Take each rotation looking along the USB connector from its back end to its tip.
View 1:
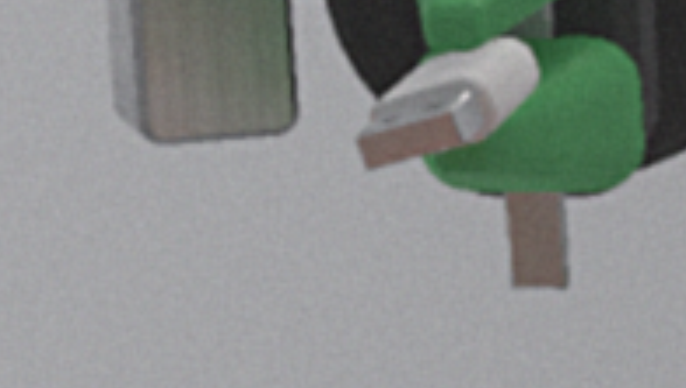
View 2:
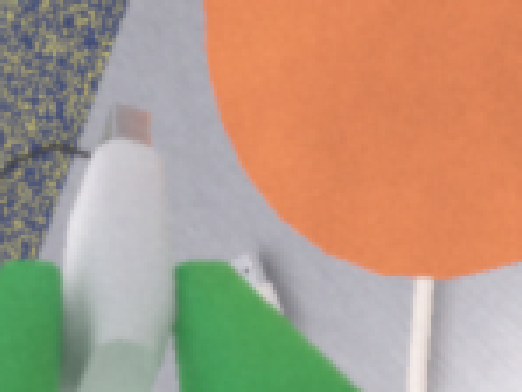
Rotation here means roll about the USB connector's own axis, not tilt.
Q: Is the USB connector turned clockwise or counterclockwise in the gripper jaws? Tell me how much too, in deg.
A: Clockwise, 17°
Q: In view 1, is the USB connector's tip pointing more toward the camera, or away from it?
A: Toward
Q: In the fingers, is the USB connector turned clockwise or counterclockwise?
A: Clockwise
